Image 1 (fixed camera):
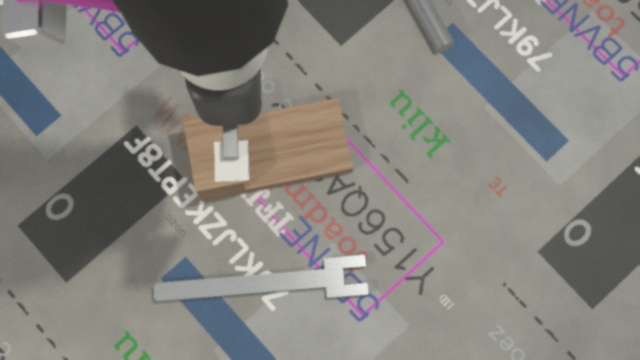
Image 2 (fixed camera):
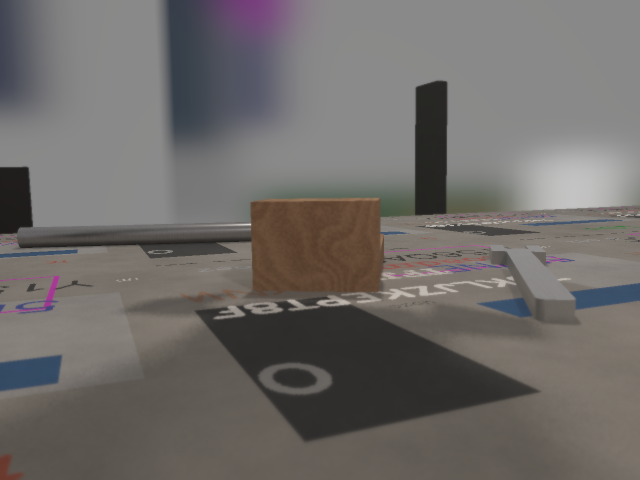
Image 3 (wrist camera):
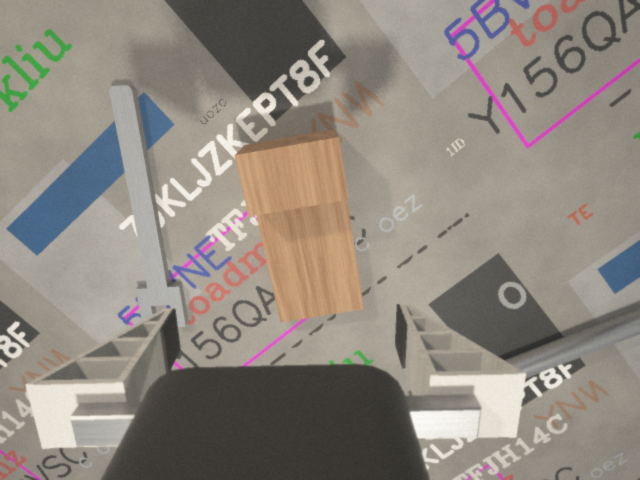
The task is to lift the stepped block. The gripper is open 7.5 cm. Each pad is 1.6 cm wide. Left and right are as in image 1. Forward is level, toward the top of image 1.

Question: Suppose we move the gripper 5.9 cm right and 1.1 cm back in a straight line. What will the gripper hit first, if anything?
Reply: Nothing
